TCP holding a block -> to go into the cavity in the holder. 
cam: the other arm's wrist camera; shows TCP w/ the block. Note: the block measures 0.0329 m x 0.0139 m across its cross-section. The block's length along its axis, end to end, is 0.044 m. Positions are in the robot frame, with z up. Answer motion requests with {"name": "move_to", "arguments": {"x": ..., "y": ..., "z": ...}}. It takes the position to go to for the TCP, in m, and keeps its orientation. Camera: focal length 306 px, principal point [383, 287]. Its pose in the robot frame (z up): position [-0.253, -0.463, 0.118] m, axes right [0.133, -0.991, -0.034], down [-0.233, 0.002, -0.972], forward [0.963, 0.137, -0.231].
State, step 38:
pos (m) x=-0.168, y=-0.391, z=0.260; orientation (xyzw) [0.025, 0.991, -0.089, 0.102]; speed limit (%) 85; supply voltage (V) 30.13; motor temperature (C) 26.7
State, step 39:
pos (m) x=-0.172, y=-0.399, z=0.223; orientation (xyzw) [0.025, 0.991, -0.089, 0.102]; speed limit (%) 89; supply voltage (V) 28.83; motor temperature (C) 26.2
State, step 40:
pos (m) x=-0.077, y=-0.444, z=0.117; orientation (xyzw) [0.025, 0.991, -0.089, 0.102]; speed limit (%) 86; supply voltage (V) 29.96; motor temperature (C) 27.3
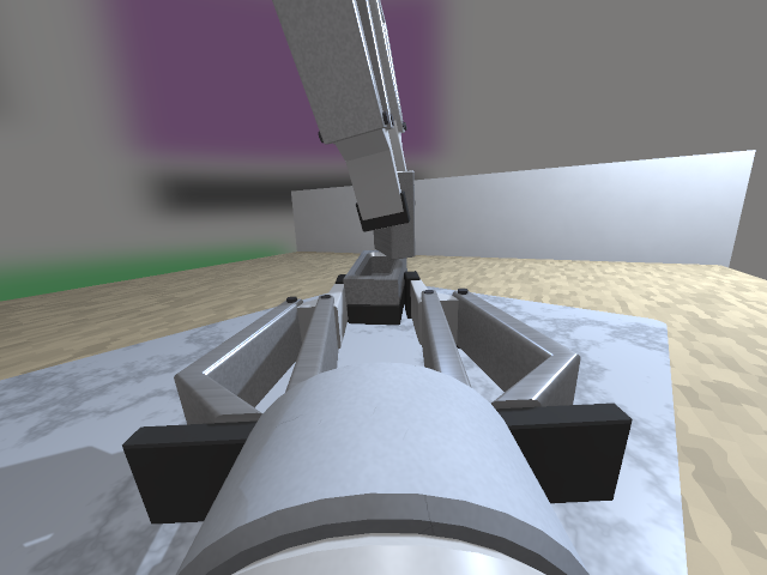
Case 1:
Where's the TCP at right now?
x=-0.077, y=-0.444, z=0.117
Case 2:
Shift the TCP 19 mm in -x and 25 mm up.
{"name": "move_to", "arguments": {"x": -0.096, "y": -0.444, "z": 0.142}}
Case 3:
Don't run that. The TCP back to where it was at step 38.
{"name": "move_to", "arguments": {"x": -0.168, "y": -0.391, "z": 0.260}}
